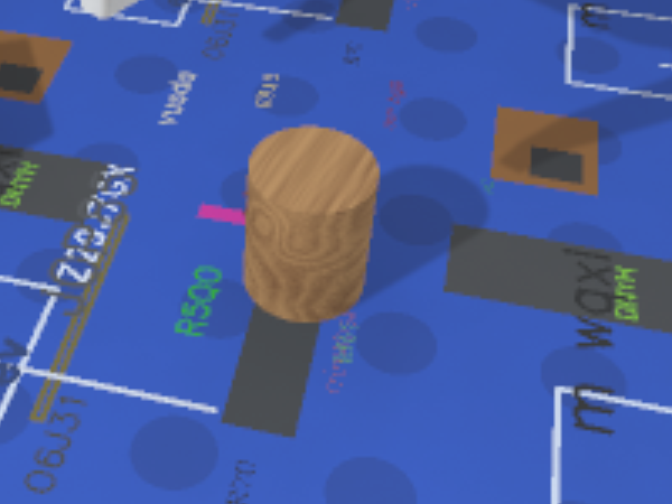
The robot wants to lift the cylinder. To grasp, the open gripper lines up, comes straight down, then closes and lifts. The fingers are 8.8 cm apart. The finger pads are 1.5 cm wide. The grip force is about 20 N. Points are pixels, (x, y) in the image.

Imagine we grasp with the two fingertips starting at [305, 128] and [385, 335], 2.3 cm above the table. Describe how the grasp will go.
It's held firmly, and lifts cleanly.
